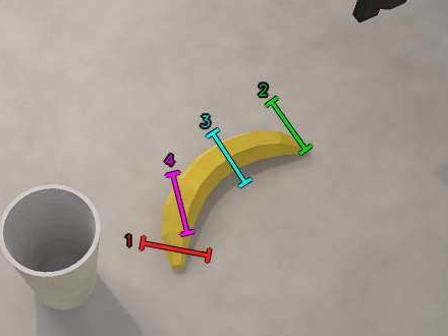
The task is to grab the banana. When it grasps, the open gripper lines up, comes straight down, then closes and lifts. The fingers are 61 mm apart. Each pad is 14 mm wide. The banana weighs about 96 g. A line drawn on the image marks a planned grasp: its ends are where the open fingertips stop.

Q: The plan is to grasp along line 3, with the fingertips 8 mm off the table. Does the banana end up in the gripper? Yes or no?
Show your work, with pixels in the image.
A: Open fingertips: [212, 133] and [245, 182]
Way in: clear.
The fingers overlap it by 20 mm from their tips.
Width at the pads: 33 mm
Once gripped, the pads press on it about 5° from head-on.
Weight: about 96 g
Center of mass: [216, 177], 26 mm horizontally from the middle of where it's gripped
The pads can hold that.
Answer: Yes
